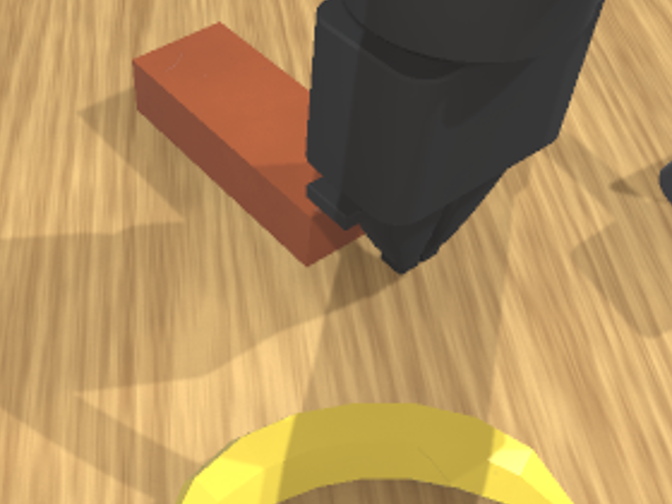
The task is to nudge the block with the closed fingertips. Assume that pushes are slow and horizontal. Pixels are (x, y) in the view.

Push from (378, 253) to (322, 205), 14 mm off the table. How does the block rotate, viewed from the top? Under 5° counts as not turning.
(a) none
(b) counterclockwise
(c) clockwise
a
